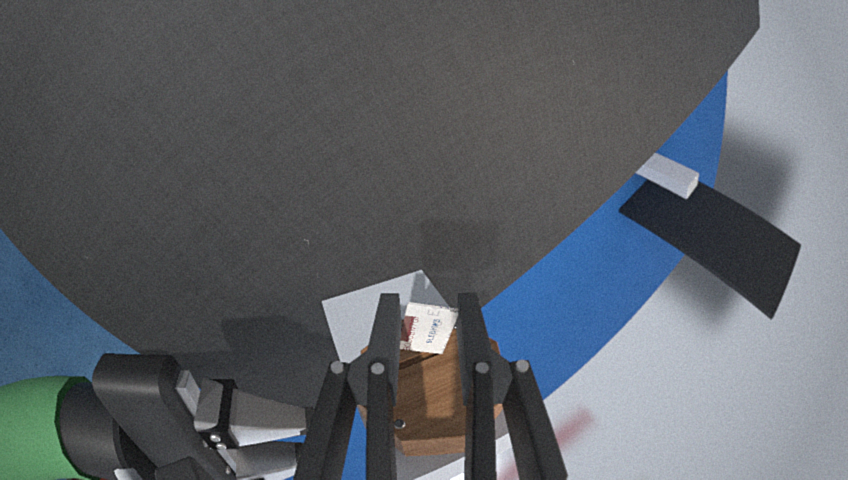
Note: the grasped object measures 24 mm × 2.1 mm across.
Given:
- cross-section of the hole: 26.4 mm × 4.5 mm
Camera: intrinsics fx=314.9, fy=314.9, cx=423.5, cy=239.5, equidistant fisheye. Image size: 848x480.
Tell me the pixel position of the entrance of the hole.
[417, 358]
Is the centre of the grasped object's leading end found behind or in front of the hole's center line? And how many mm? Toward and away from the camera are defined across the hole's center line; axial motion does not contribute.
4.2 mm in front
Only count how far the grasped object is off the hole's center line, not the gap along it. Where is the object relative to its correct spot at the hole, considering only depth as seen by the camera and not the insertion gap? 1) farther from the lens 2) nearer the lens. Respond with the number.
2
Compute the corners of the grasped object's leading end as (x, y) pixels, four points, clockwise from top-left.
[397, 345], [441, 350], [442, 353], [396, 348]
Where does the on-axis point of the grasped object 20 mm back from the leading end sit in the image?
[428, 324]
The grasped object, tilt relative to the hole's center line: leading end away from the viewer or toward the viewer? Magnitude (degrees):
2 deg toward
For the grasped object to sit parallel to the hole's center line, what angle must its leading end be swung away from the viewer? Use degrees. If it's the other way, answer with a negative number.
2
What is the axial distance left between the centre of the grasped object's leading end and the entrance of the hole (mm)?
14.1
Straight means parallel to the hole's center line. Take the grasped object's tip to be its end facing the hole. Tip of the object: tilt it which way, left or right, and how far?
14° to the right
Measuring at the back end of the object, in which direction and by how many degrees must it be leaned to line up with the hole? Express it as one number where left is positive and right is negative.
+14°
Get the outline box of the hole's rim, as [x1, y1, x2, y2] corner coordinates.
[394, 347, 440, 370]
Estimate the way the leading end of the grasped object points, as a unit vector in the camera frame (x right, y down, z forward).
[-0.21, 0.84, 0.51]
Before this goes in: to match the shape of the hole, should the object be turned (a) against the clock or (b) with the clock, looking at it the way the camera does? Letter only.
a
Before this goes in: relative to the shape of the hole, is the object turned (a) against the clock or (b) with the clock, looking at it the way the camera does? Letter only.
b
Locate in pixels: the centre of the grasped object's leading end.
[419, 349]
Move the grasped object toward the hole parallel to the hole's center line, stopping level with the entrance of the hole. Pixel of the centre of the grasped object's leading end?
[420, 364]
